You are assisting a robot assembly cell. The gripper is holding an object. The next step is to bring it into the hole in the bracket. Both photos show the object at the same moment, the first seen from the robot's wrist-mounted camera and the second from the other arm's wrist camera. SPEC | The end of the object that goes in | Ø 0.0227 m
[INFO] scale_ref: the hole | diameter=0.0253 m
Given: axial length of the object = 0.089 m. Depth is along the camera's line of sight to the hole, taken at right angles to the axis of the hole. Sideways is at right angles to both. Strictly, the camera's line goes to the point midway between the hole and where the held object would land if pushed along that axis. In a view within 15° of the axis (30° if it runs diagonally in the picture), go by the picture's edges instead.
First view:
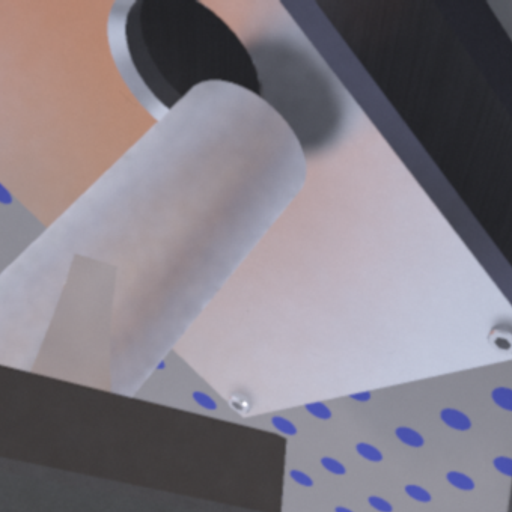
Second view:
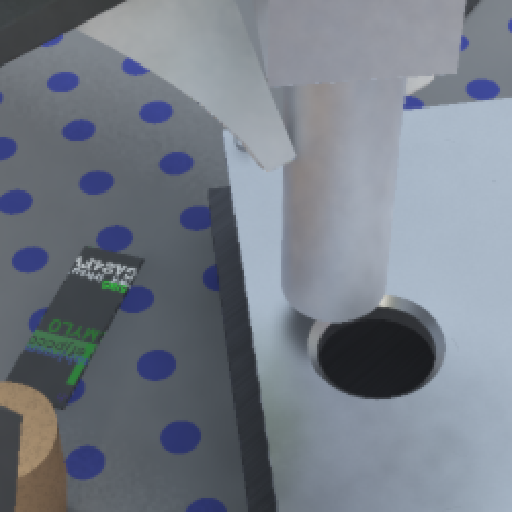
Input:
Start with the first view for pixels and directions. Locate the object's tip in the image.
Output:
(244, 144)

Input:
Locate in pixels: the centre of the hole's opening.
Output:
(185, 72)

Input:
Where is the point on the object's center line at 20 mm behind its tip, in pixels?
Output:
(171, 223)

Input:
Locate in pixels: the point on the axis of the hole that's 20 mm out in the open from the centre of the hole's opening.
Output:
(112, 141)

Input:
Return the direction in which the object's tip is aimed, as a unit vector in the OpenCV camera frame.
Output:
[0.42, -0.72, 0.55]

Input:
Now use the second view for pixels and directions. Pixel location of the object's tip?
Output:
(333, 282)

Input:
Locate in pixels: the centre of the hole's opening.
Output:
(376, 345)

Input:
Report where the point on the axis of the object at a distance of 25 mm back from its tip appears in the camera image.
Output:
(338, 198)

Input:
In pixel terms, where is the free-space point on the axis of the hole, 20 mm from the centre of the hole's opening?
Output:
(378, 281)

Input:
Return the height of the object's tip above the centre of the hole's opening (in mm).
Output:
6.7 mm

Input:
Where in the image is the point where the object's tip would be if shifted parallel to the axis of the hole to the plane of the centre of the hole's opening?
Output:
(333, 303)

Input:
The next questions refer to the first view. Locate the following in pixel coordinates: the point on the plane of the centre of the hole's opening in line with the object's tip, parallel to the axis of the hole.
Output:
(265, 120)

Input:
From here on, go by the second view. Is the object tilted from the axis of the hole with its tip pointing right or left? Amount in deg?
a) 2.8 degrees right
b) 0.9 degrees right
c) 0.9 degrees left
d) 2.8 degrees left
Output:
d

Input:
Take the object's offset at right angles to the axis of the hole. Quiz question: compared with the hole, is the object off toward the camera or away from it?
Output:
Away from it

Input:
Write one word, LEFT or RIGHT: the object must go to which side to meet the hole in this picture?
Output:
RIGHT

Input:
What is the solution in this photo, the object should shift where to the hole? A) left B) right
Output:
B
